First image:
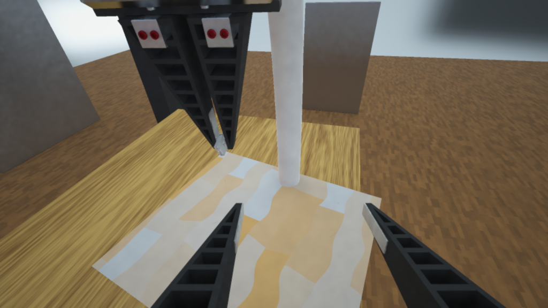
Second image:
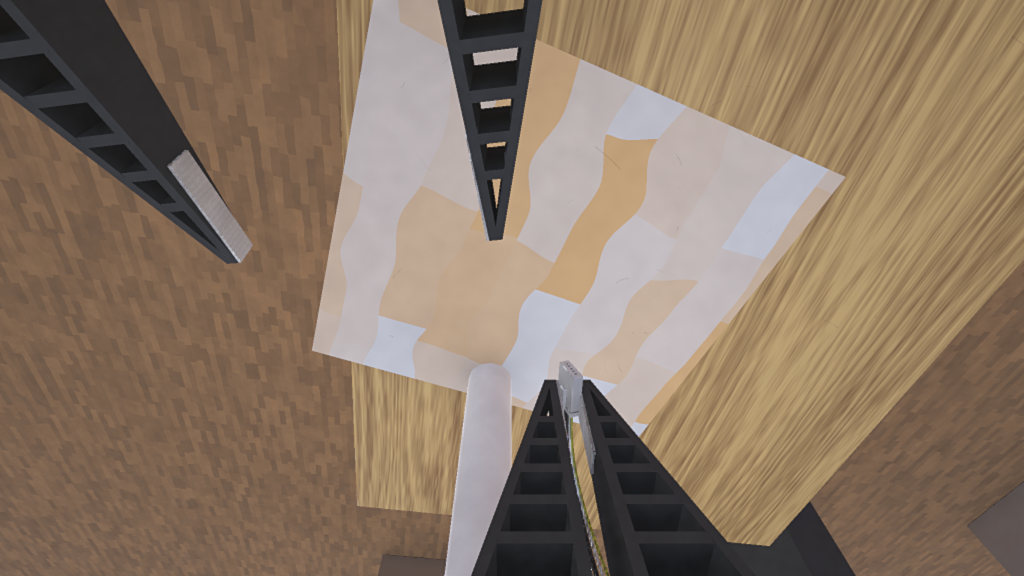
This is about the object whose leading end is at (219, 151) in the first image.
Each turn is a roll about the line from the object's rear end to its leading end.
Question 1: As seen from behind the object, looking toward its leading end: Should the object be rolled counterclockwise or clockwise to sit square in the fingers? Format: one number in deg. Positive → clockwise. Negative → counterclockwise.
-20

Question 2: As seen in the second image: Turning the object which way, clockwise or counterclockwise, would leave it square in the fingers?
clockwise

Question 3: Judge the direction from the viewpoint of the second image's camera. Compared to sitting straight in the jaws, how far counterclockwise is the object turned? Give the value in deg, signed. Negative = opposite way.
20

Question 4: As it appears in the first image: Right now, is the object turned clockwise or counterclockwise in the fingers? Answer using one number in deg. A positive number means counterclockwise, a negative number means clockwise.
20

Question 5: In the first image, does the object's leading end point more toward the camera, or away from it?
toward
